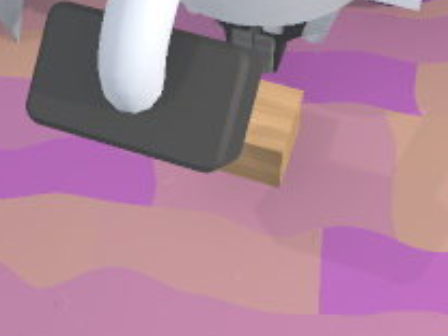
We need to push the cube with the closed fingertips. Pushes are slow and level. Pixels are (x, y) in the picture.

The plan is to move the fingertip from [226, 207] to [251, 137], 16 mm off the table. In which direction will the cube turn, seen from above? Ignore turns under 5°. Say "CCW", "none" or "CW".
none
